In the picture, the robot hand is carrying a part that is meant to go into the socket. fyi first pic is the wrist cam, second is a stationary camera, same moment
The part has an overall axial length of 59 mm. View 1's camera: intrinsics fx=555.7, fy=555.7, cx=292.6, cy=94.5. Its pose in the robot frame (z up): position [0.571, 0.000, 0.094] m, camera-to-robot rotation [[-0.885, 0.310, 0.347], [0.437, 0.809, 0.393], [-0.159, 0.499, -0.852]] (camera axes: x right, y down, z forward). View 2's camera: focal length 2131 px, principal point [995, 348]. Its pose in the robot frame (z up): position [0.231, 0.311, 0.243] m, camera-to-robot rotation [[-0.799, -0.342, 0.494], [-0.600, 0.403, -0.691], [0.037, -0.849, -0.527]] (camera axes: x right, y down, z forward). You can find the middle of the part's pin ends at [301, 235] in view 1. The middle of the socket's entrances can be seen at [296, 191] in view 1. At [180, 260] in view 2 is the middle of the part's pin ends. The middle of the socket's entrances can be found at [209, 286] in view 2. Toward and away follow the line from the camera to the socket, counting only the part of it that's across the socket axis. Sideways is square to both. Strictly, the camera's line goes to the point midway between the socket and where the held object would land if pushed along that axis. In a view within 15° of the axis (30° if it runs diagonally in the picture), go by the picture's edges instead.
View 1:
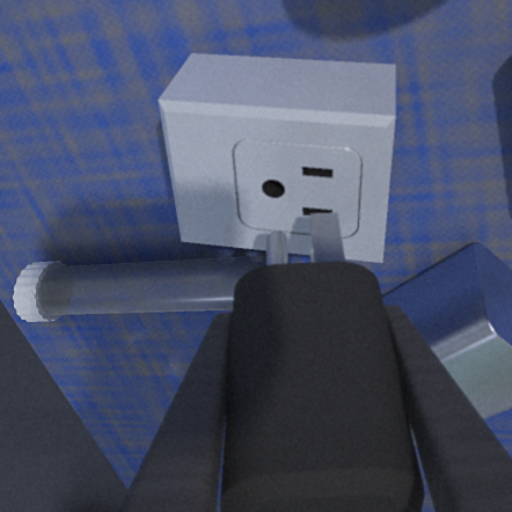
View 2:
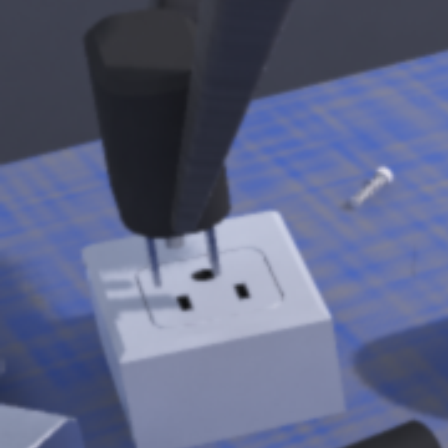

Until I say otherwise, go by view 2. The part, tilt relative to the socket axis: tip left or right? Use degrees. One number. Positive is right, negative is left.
-1
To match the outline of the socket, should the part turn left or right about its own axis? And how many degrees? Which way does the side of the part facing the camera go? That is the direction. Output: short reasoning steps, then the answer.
Across its tip, its midline runs from [147, 266] to [213, 253]
Matched to the socket, that would run from [147, 266] to [213, 253]
So it's rolled about 0°
Answer: 0 degrees
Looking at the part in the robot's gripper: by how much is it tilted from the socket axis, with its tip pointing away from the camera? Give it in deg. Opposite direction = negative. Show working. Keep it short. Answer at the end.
If it were straight, the part would be seen about 62° from end-on
It's seen about 50° from end-on
Its rear end leans 62 - 50 = 12° closer to the camera, so its tip points farther from the camera
Answer: 12
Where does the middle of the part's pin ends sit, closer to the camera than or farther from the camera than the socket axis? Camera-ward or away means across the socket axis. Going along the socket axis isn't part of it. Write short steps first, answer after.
View 2: tip at [180, 260], socket at [209, 286]
View 1: tip at [301, 235], socket at [296, 191]
Let g be the gap along the axis, d the offset away from view 2's camera, and s the offset to the right in view 2
s ≈ -5.0 mm
In view 2 it looks 6.9 mm out along the axis: 0.88 g + 0.48 d = 6.9
In view 1 it looks 3.6 mm across the axis (right is positive): -1.0 d - 0.1 s = 3.6
Solving: g = 9.5 mm, d = -3.1 mm
Answer: Closer
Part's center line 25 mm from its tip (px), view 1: [308, 327]
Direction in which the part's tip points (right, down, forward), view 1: [-0.04, -0.50, 0.87]
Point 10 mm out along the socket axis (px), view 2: [202, 248]
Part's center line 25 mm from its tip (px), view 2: [166, 172]
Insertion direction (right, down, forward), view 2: [-0.04, 0.85, 0.53]
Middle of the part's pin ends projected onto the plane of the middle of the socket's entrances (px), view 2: [187, 296]
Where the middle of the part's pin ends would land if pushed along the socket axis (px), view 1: [307, 208]
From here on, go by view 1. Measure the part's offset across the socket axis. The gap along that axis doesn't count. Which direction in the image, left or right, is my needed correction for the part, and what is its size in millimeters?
Left, 3.5 mm
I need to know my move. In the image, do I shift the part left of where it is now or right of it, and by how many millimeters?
Left of it, 3.5 mm
